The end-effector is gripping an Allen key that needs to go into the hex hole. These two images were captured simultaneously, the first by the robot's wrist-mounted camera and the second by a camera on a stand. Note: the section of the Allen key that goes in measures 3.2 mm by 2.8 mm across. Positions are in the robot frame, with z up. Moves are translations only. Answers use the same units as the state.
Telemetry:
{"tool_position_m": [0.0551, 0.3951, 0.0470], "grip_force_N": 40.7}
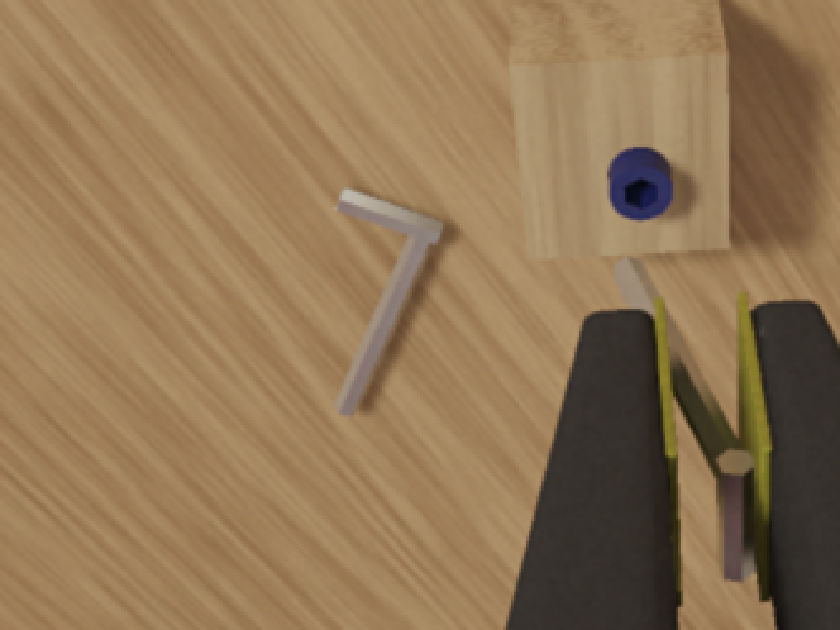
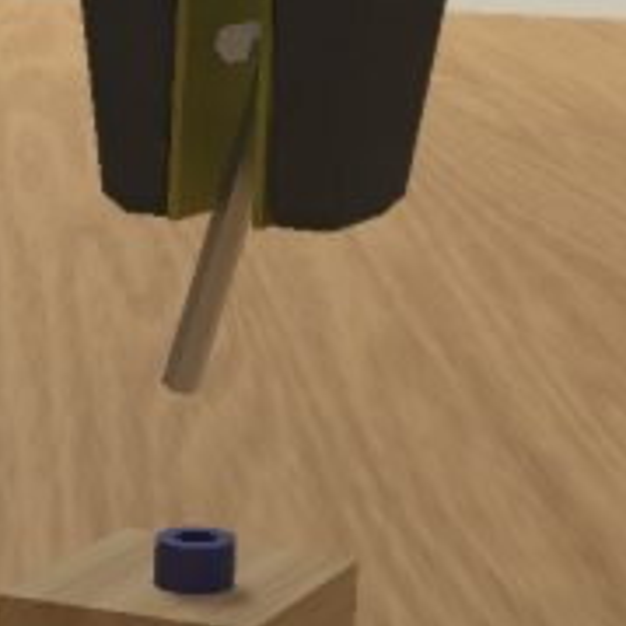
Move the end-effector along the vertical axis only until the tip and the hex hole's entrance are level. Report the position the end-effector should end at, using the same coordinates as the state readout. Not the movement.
[0.0551, 0.3951, 0.0350]
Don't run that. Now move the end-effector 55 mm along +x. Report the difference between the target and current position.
[0.0550, 0.0000, 0.0000]
